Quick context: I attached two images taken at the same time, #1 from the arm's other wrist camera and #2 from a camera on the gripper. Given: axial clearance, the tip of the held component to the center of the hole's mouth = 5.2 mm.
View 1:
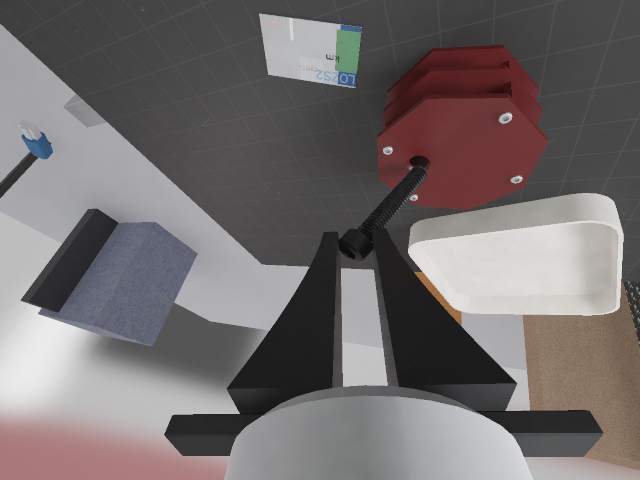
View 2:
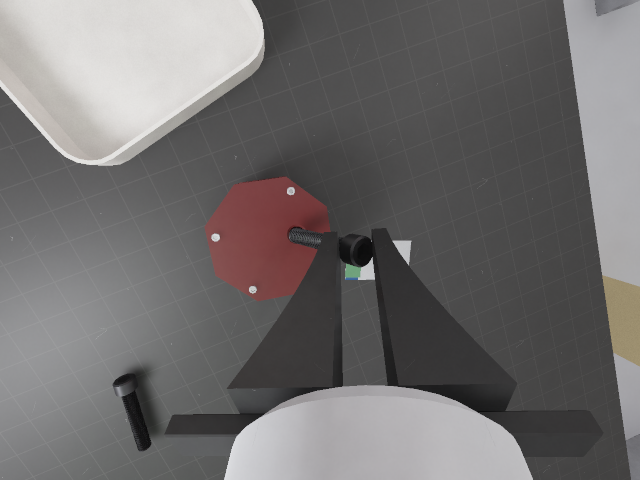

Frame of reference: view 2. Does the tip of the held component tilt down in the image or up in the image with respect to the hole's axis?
down
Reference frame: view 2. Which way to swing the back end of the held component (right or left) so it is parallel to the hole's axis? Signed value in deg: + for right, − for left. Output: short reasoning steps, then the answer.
Tip at [295, 235]
50 mm back along its center line: [345, 247]
If it were straight, that would be at [302, 254]
The difference has a component of 44.7 px right
At about 1.97 px/mm, that's 44.7 / 1.97 = 22.7 mm
Its back end leans asin(22.7 / 50) = 27° that way, so its tip points left
=> -27
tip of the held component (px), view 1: [420, 172]
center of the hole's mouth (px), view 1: [418, 164]
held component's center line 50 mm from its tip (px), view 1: [365, 233]
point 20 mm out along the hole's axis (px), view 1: [415, 191]
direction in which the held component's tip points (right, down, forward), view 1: [0.65, -0.68, 0.34]
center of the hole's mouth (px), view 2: [297, 234]
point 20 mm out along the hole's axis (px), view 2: [299, 240]
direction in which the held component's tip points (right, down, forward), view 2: [-0.59, -0.13, 0.80]
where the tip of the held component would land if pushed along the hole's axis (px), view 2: [294, 233]
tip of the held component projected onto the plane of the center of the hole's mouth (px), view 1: [421, 165]
